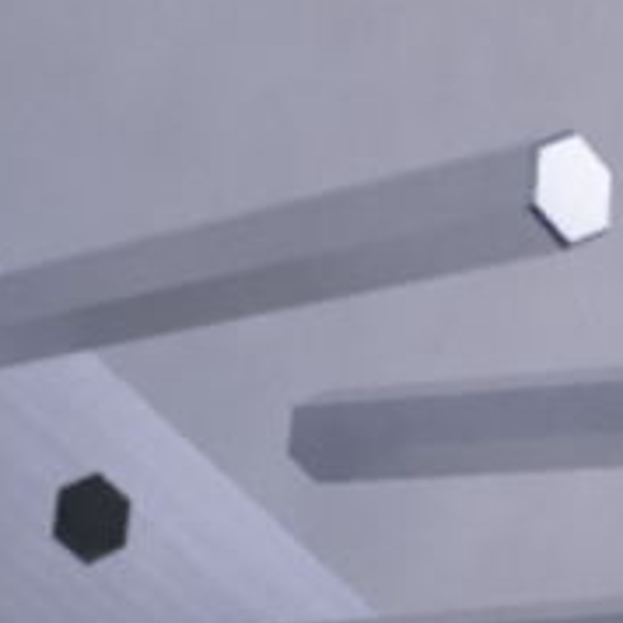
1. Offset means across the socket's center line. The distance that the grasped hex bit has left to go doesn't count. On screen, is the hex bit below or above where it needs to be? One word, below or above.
above

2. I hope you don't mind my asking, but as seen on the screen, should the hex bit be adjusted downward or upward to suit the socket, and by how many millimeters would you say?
Downward, 3 mm

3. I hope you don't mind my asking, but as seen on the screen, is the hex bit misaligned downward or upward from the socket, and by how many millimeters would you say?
Upward, 3 mm

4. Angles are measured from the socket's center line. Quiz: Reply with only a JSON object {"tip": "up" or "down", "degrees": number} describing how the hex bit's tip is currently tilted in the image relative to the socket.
{"tip": "up", "degrees": 4}

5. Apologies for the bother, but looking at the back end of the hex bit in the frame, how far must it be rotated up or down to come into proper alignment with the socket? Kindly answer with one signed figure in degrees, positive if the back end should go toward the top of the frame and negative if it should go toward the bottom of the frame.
+4°

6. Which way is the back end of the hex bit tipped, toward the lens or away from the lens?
Away from the lens

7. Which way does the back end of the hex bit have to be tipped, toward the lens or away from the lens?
Toward the lens

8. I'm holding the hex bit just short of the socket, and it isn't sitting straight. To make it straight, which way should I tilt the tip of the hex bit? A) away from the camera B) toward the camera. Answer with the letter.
A

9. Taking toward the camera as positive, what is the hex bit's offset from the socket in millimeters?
-6 mm

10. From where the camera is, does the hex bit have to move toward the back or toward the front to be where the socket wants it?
front

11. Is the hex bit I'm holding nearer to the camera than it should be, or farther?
It's farther than it should be.
